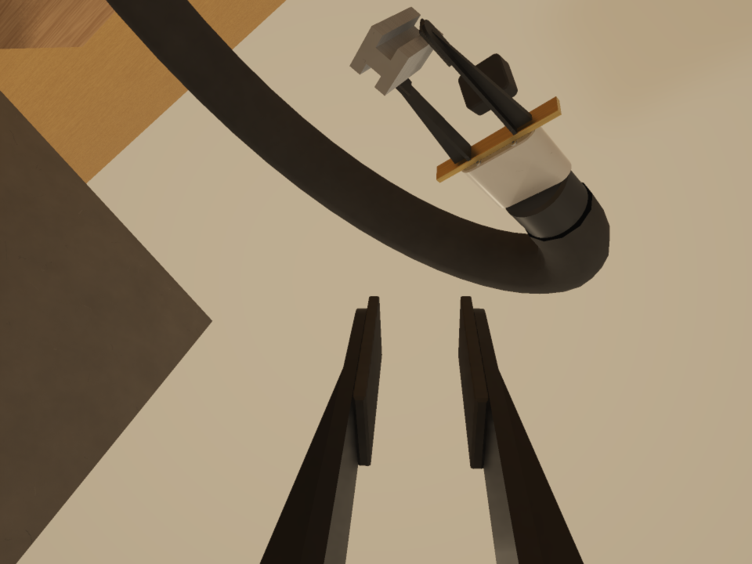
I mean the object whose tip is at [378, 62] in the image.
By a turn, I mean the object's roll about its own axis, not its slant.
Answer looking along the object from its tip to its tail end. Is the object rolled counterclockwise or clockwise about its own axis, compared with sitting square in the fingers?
counterclockwise
